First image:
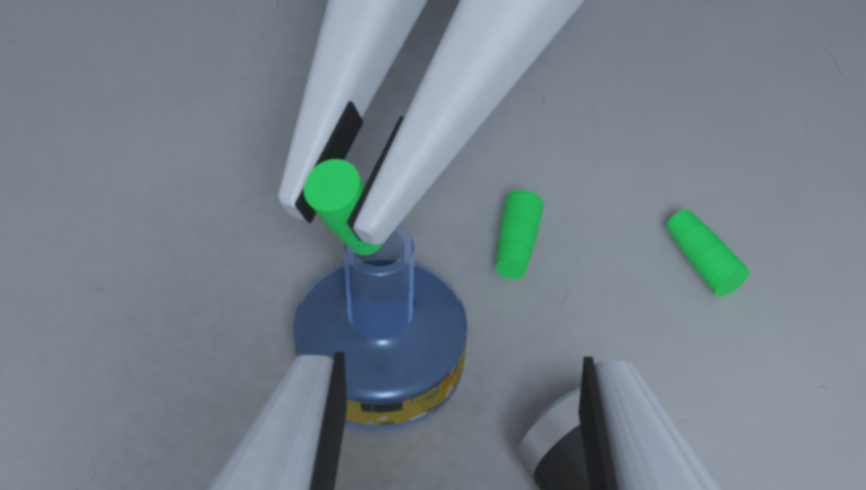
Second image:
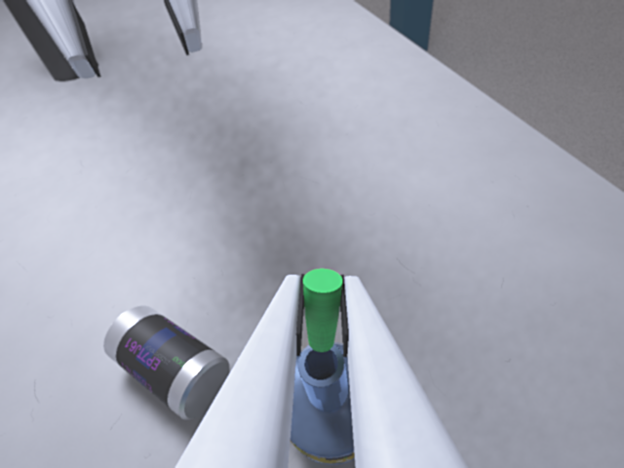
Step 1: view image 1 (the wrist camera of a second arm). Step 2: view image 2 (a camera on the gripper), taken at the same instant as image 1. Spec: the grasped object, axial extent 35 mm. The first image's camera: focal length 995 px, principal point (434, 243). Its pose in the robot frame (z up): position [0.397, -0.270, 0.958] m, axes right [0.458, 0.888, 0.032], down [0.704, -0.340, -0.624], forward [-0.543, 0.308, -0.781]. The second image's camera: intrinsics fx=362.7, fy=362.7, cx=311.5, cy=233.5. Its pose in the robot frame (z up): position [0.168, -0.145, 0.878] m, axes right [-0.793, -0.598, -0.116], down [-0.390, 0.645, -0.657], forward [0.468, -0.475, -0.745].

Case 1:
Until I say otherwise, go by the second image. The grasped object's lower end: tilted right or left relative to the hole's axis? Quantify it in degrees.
Left, 10°

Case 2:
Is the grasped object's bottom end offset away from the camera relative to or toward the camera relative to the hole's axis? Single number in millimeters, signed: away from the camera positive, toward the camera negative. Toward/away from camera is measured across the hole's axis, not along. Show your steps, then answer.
The second image: lower end at (321, 341), hole at (321, 363)
The first image: lower end at (366, 237), hole at (379, 246)
Let g be the gap along the axis, d the offset away from the second image's camera, and s the offset to the right in the second image
s ≈ 2.3 mm
In the second image it looks 8.8 mm out along the axis: 0.38 g + 0.92 d - 0.02 s = 8.8
In the first image it looks 3.0 mm out along the axis: 0.62 g - 0.75 d + 0.22 s = 3.0
Solving: g = 10.4 mm, d = 5.3 mm
So: 5.3

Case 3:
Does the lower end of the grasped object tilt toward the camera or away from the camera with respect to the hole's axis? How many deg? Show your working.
Lower end at (321, 341)
30 mm back along its center line: (322, 289)
If it were straight, that would be at (313, 308)
The difference has a component of 18.8 px away from the camera
At about 2.15 px/mm, that's 18.8 / 2.15 = 8.7 mm
Its upper end leans asin(8.7 / 30) = 17° that way, so its lower end points toward the camera
So: Toward, 17°

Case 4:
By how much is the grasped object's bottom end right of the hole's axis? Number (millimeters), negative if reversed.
2.3
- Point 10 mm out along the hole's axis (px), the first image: (378, 226)
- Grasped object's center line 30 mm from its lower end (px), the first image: (336, 193)
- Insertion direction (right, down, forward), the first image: [-0.03, 0.62, 0.78]
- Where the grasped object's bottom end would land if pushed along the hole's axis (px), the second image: (323, 351)
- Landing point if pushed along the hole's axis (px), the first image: (367, 257)
